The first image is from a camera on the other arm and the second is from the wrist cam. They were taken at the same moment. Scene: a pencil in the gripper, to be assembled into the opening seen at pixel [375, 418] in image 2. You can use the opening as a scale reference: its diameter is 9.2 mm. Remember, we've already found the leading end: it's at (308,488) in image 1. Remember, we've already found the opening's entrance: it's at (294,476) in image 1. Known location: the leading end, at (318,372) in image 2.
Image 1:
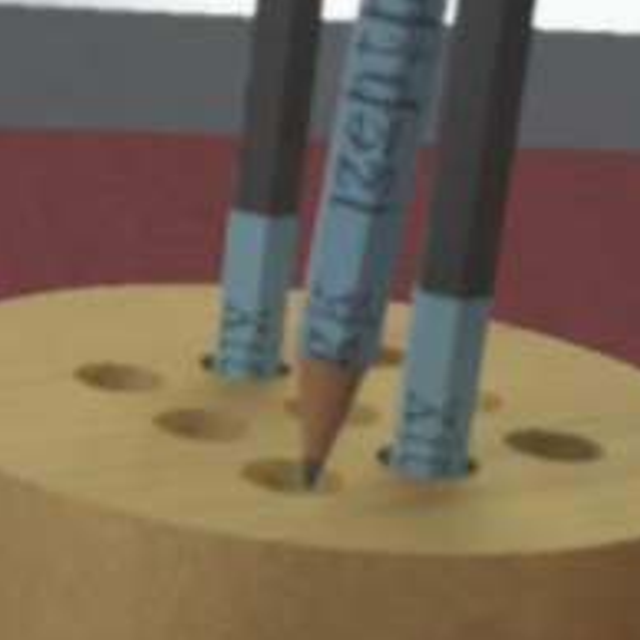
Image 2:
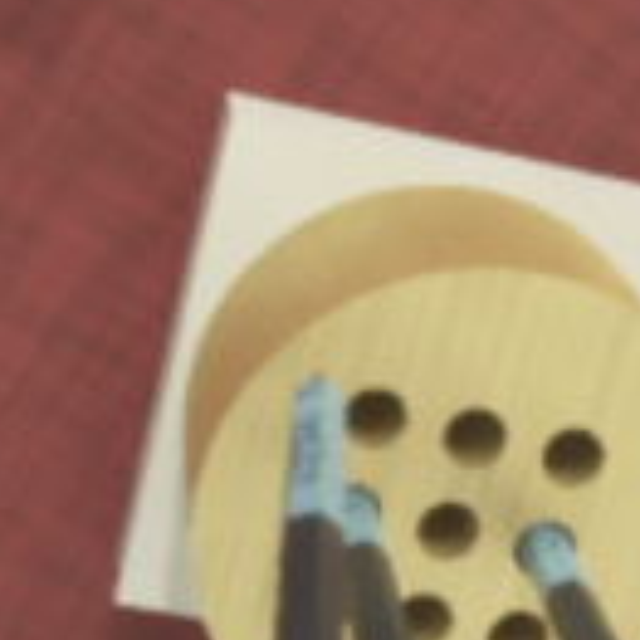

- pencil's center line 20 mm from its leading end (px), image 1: (353,260)
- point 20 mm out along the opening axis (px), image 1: (323,252)
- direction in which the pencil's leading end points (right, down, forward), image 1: [-0.10, 0.88, 0.46]
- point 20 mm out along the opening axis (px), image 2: (394,476)
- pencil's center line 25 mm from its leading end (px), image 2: (316,436)
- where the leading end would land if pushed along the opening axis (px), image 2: (316,364)
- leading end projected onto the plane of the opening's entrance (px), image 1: (304,523)

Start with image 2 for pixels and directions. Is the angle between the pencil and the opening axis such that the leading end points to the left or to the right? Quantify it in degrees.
5 deg right

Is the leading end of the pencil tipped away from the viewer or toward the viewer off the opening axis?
away

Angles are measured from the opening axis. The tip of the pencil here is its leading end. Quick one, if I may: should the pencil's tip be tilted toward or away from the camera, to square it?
Toward

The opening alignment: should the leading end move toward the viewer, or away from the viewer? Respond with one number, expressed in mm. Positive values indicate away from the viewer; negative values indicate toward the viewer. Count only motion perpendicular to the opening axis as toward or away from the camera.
10

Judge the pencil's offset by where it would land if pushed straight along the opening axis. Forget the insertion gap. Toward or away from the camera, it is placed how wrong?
Too much toward the camera
